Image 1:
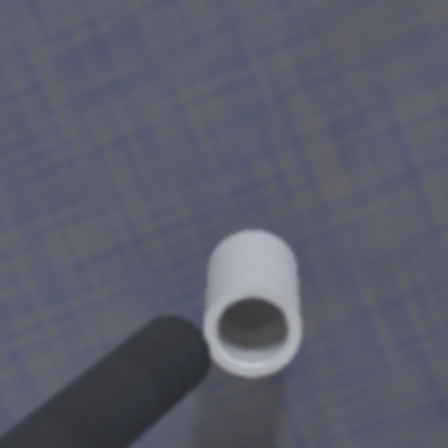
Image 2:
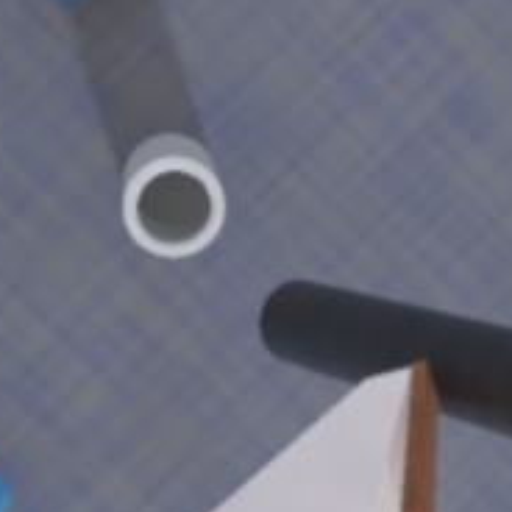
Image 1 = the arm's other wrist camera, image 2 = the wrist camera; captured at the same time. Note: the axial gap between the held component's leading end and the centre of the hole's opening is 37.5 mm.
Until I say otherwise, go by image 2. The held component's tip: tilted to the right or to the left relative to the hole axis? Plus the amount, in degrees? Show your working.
Tip at (298, 321)
30 mm back along its center line: (421, 356)
If it were straight, that would be at (325, 390)
The difference has a component of 98.1 px to the right
At about 9.99 px/mm, that's 98.1 / 9.99 = 9.8 mm
Its rear end leans asin(9.8 / 30) = 19° that way, so its tip points to the left
=> 19° left
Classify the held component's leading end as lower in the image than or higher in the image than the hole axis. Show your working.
Tip at (298, 321), hole at (174, 207)
Gap along the axis ≈ 37.5 mm
Pushed straight in, it lands at (273, 258)
Its miss has a component of 53.9 px toward the bottom of the picture
Scale that way ≈ 7.37 px/mm
Offset = 53.9 / 7.37 = 7.3 mm
=> Lower
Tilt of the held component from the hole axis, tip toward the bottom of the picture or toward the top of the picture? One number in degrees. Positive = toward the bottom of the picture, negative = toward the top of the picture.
5
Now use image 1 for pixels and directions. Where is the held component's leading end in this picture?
(173, 353)
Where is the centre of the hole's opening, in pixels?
(252, 331)
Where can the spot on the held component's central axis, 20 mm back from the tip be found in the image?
(105, 410)
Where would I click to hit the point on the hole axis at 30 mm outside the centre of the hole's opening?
(252, 418)
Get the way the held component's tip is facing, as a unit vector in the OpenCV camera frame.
[0.45, -0.35, 0.82]
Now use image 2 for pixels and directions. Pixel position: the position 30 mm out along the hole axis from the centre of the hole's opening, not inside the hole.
(180, 249)
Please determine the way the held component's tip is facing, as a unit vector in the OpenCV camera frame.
[-0.46, 0.00, 0.89]
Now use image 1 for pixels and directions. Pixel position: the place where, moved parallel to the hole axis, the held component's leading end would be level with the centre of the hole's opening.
(183, 252)
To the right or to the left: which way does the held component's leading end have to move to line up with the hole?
Right
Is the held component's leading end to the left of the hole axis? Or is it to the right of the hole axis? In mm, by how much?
9.9 mm left
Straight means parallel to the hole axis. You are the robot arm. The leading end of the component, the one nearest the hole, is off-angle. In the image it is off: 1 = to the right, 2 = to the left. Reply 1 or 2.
1
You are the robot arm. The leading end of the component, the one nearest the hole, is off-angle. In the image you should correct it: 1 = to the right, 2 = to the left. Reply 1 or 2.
2
